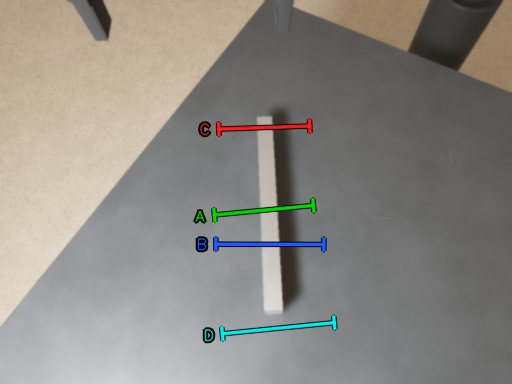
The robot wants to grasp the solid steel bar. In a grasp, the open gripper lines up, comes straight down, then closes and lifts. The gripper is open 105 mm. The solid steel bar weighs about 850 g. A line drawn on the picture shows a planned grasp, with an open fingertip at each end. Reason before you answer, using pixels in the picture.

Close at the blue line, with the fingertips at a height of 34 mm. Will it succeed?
Open fingertips: (215, 244) and (323, 244)
Way in: clear.
Between the pads: nothing. They close 3 mm short of it.
Answer: No
